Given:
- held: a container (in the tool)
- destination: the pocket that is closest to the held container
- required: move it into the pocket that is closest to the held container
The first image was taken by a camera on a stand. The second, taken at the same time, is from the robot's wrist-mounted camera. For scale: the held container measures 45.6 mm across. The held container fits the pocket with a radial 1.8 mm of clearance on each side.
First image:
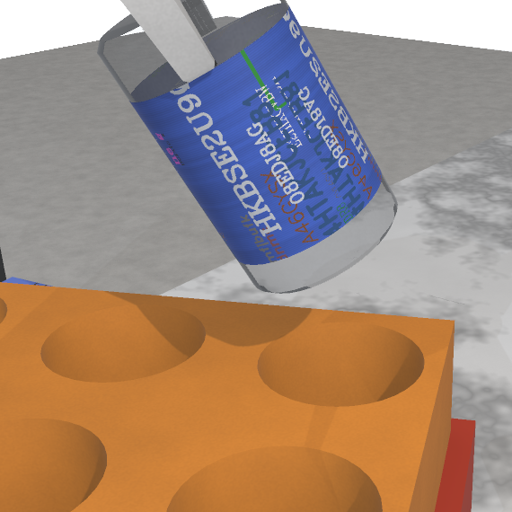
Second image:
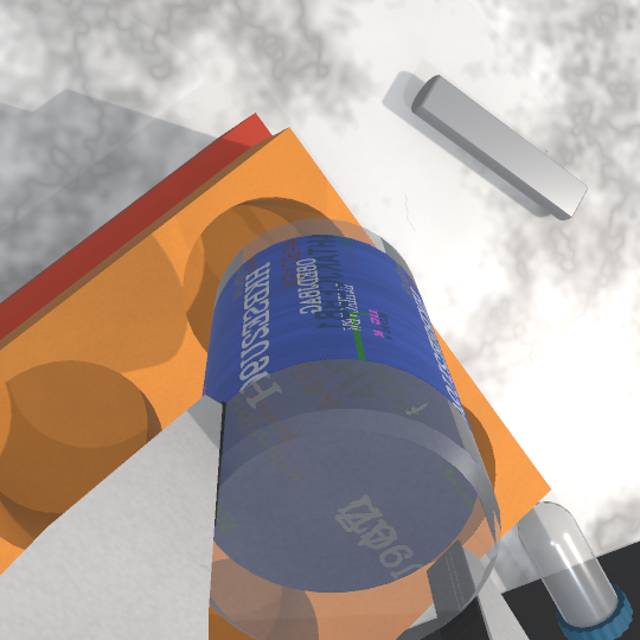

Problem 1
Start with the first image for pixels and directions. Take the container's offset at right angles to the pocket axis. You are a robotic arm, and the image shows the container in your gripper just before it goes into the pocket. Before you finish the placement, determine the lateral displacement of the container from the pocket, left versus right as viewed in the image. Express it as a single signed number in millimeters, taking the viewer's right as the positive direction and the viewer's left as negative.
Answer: -3 mm

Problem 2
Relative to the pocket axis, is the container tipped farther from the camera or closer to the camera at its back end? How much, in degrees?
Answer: closer, 3.5°

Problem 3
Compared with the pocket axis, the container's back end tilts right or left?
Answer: left

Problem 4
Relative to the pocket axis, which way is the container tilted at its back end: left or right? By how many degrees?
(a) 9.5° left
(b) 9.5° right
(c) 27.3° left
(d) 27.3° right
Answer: c

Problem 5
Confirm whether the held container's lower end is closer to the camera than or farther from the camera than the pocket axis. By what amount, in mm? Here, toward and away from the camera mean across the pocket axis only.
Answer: closer, 2 mm
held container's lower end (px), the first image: [327, 244]
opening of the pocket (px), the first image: [341, 360]
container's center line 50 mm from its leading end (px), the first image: [231, 88]
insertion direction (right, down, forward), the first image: [0.00, 0.91, 0.42]
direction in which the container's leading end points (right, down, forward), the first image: [0.46, 0.77, 0.44]
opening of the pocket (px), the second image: [273, 288]
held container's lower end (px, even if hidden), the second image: [316, 310]
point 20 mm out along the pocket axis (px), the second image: [295, 291]
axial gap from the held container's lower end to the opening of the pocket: 38 mm
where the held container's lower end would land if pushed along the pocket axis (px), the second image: [271, 301]
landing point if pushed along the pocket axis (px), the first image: [330, 363]
